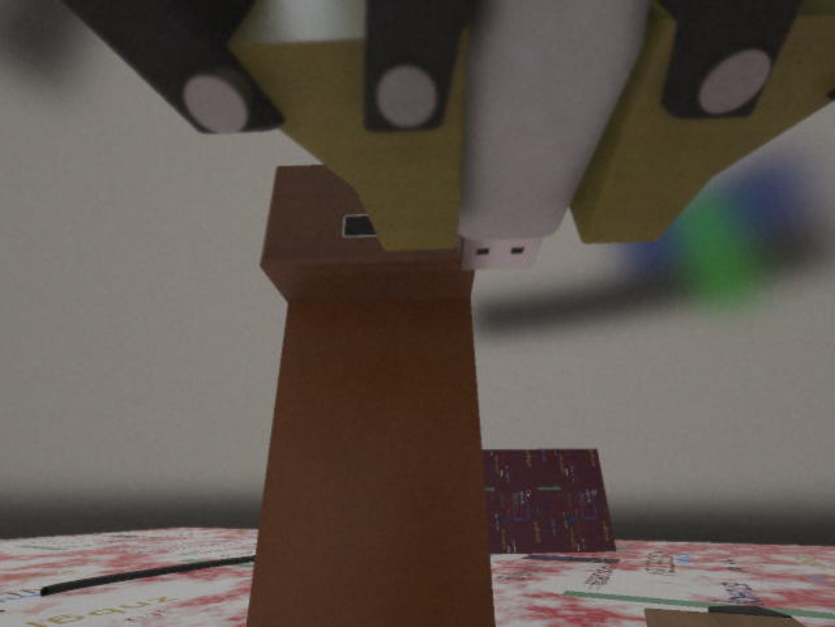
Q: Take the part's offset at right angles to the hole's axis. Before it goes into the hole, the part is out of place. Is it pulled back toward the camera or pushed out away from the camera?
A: Pulled back
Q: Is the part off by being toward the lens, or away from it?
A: Toward the lens, 14 mm.
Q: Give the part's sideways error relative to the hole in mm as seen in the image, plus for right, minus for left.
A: +22 mm
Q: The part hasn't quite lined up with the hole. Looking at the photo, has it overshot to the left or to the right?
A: It has overshot to the right.
